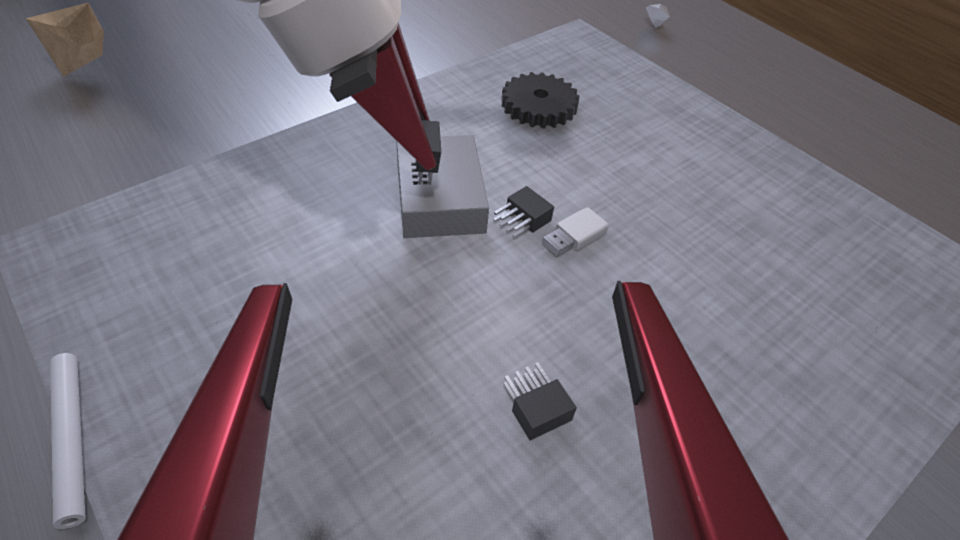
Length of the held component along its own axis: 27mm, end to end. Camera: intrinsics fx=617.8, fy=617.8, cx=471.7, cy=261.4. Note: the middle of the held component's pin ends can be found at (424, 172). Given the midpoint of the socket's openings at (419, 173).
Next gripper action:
Swing the held component's top 6° left and 7° away from the camera, pivoting on its lower end. Twist it 2° counterclockwise, as seen from its top. Shift the held component 0.003 m left and 0.005 m away from the camera. Then slide it straight in.
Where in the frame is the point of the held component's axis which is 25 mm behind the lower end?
(428, 138)
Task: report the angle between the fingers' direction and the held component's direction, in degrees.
35°
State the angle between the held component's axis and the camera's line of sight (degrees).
42°
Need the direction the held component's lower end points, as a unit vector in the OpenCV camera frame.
[-0.16, 0.55, 0.82]
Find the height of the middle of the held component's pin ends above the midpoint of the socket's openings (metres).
0.005 m
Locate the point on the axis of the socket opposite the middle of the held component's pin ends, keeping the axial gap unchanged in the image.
(419, 166)
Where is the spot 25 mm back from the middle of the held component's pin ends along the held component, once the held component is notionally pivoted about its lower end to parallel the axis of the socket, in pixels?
(423, 133)
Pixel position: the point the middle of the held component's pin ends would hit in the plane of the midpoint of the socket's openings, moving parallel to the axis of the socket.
(424, 179)
